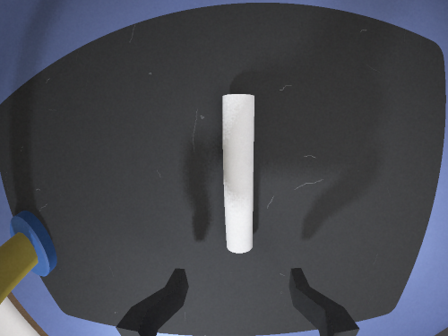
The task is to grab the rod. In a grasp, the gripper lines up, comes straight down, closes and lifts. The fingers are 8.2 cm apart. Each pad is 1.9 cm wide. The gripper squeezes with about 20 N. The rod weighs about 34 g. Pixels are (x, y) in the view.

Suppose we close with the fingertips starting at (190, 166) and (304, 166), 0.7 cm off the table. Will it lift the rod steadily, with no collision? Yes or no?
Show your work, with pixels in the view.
Way in: clear.
The fingers overlap it by 1.4 cm from their tips.
Width at the pads: 2.0 cm
Once gripped, the pads press on it head-on.
Weight: about 34 g
Center of mass: (238, 177), 0.8 cm horizontally from the middle of where it's gripped
The pads can hold that.
Answer: Yes
